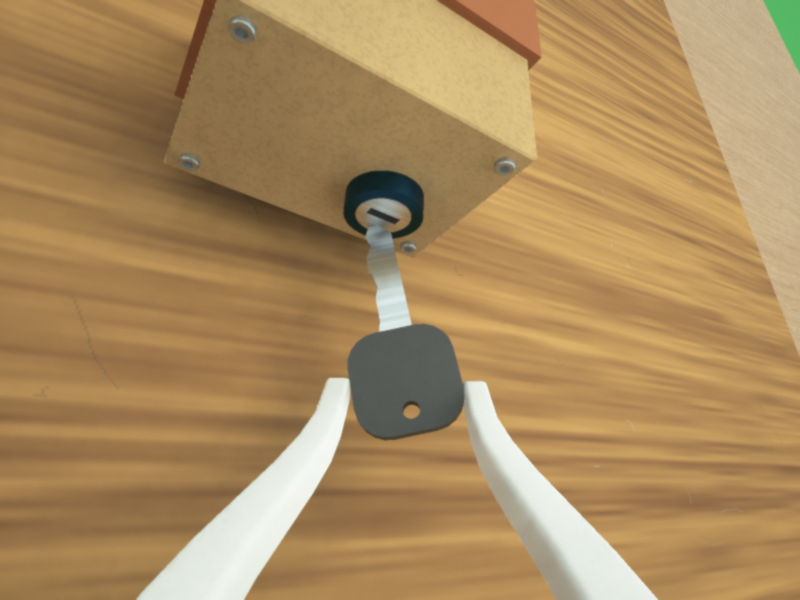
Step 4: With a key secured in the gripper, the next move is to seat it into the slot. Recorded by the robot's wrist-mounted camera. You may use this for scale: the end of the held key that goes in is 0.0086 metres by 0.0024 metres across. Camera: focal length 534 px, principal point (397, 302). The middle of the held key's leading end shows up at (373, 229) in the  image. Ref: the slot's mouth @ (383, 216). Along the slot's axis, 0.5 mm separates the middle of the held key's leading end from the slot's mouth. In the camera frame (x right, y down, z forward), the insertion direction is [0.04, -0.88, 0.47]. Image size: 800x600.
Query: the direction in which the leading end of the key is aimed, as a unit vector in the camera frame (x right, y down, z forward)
[-0.19, -0.87, 0.45]
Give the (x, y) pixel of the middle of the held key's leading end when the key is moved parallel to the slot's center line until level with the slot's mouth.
(373, 227)
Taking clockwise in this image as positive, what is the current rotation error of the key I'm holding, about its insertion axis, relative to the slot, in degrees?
-37°
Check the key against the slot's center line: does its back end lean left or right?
Right
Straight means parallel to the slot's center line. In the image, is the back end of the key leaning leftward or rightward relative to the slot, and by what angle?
Rightward, 13°
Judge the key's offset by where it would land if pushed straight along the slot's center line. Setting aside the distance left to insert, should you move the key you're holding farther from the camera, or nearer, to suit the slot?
Nearer
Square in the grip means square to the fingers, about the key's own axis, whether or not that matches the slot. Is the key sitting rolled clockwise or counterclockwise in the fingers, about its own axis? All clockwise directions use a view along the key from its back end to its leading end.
Counterclockwise
